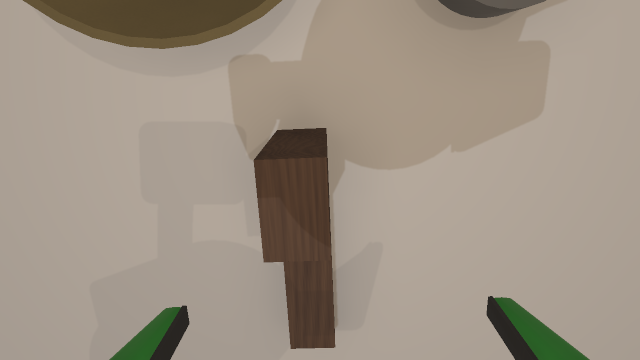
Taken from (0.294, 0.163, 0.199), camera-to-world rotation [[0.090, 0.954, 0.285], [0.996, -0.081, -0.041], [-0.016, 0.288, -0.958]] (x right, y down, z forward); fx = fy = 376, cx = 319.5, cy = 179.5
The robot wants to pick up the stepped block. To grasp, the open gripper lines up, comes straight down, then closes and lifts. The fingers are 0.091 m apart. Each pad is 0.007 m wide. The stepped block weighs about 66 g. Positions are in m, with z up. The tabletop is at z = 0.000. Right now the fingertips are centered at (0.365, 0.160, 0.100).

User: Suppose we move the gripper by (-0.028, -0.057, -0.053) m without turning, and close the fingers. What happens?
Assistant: A finger hits the stepped block on the way in.
